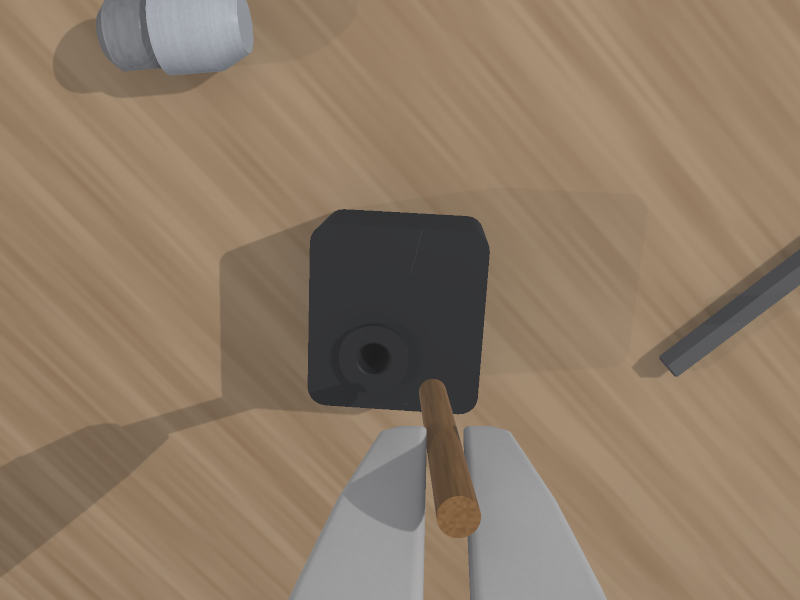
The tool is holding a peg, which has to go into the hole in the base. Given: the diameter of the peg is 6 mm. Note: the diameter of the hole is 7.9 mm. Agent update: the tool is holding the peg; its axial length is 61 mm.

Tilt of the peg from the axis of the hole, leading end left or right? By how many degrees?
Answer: 3° left
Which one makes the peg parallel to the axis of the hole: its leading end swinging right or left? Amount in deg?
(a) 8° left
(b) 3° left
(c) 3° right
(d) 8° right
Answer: c
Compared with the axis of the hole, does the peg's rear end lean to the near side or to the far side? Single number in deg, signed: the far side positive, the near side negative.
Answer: -7
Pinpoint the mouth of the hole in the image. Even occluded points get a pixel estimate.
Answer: (373, 359)
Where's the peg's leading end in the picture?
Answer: (432, 392)
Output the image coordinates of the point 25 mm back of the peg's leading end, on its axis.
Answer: (440, 429)
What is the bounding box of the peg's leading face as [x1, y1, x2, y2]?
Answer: [419, 378, 446, 405]
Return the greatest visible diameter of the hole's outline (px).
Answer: 32
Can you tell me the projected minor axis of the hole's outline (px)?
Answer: 30
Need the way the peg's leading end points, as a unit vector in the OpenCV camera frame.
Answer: [-0.01, -0.15, 0.99]
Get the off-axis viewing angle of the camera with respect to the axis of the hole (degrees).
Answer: 20
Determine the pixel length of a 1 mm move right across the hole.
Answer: 4.1
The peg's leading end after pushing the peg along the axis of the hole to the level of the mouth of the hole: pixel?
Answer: (433, 365)
